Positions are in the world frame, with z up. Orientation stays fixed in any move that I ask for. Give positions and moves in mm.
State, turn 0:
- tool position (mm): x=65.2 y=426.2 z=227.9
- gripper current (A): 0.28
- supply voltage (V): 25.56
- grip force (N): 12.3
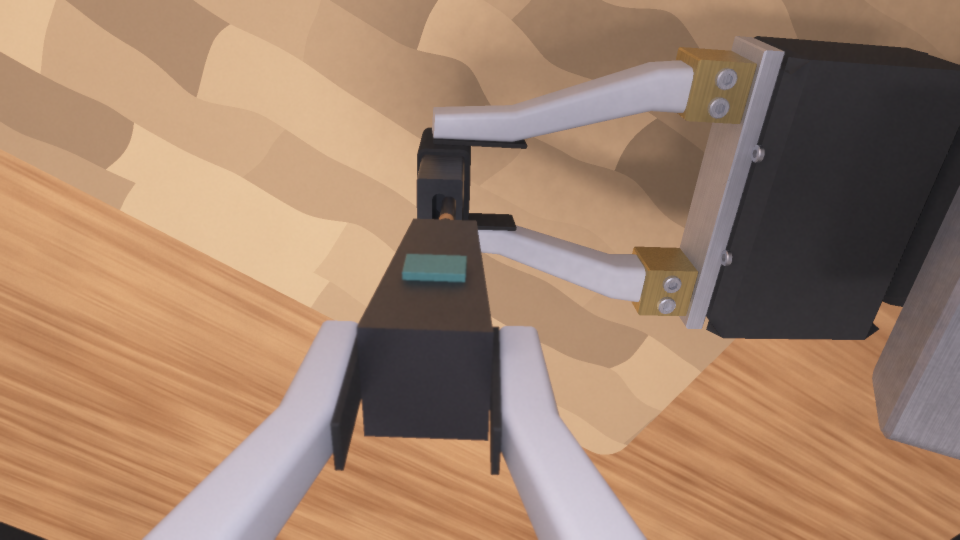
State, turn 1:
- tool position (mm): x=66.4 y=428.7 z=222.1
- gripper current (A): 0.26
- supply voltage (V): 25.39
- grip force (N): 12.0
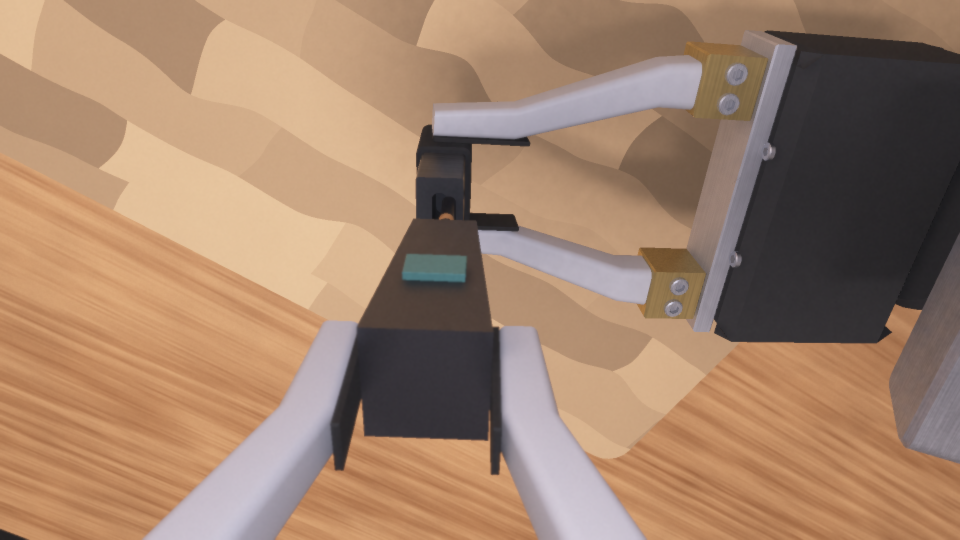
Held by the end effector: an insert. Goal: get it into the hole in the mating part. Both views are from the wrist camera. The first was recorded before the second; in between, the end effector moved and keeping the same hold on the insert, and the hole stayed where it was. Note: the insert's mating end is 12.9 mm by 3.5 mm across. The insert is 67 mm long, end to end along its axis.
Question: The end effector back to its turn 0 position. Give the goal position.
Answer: x=65.2 y=426.2 z=227.9
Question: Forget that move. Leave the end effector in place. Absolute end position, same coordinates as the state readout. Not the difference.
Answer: x=66.4 y=428.7 z=222.1
